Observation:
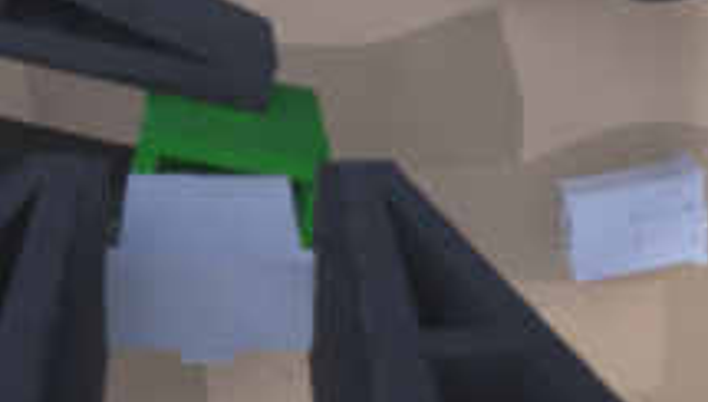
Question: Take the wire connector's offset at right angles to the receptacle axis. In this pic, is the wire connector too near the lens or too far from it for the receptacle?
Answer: Too near
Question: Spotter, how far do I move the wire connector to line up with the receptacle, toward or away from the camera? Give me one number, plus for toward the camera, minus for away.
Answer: -1.8 mm
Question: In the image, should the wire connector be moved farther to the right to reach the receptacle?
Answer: Yes
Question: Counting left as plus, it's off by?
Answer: 1.6 mm
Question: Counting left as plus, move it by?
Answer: -1.6 mm
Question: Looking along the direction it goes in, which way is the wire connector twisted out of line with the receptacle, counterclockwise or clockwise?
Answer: It's twisted 10.0° counterclockwise out of line.
